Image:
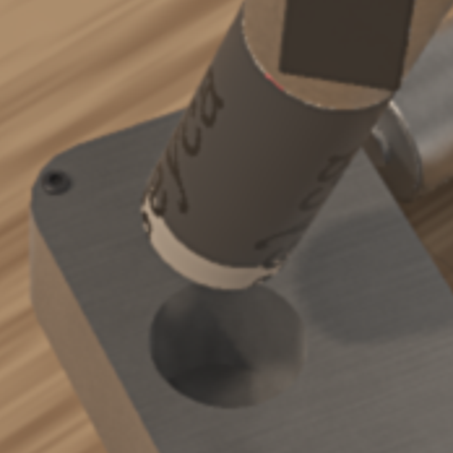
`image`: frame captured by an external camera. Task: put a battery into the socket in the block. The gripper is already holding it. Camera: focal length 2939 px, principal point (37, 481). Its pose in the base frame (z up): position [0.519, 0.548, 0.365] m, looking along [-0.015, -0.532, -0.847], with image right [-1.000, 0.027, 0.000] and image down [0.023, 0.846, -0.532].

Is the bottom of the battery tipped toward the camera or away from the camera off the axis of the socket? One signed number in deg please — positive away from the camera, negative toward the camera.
6
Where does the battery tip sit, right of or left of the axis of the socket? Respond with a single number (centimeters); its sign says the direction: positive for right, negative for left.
-0.27
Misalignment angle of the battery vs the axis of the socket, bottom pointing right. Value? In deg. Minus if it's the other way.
-14
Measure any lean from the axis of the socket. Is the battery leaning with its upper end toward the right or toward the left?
Its upper end is leaning toward the right.
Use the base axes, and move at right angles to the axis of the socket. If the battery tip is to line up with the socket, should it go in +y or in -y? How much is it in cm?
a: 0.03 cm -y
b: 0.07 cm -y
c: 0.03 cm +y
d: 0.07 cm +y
d
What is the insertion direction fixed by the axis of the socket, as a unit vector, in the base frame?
[0.00, 0.00, -1.00]
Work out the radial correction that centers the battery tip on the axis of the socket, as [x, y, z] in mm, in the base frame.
[-2.7, 0.7, 0.0]
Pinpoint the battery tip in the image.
(218, 218)
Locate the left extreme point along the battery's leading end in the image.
(141, 201)
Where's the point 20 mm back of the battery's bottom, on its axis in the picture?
(264, 140)
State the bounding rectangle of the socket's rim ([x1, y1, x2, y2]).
[148, 277, 307, 408]
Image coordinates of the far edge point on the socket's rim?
(233, 278)
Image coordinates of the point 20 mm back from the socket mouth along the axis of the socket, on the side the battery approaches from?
(236, 255)
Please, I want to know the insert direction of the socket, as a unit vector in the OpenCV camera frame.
[0.00, 0.53, 0.85]
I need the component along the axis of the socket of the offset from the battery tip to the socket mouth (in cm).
2.71 cm
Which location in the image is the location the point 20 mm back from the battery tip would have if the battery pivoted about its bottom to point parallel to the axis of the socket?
(227, 121)
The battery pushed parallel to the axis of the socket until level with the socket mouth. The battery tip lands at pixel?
(208, 338)
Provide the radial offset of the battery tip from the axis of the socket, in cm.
0.28 cm
